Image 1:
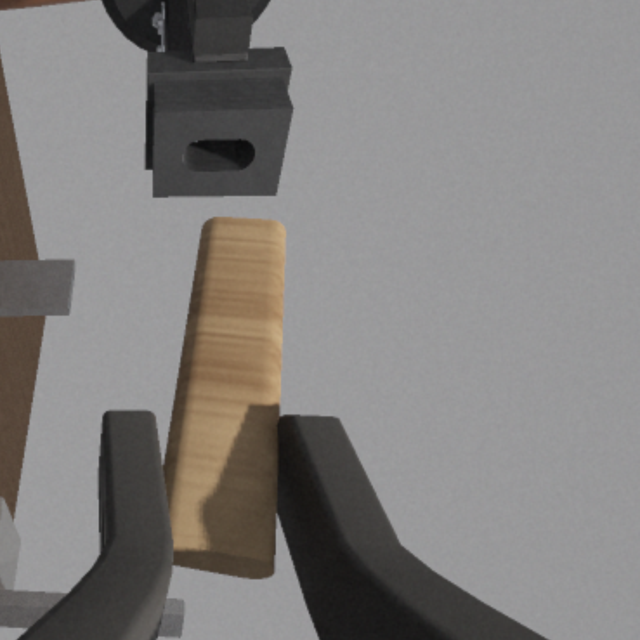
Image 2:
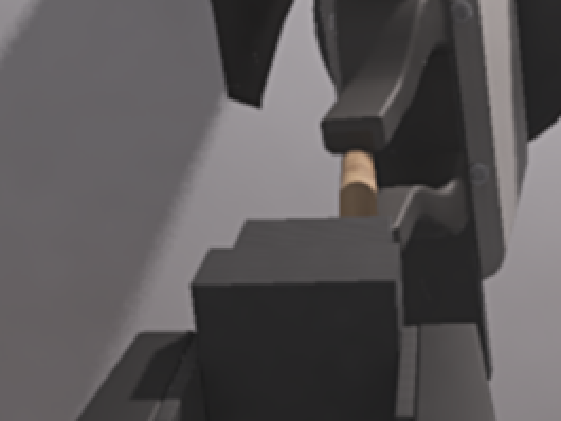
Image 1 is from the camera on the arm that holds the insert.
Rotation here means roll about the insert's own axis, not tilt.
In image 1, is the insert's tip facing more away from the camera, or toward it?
Away

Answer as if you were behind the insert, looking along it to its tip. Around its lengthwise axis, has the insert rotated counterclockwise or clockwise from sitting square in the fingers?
Counterclockwise

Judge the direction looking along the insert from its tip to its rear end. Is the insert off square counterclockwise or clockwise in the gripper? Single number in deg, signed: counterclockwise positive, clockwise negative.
-7
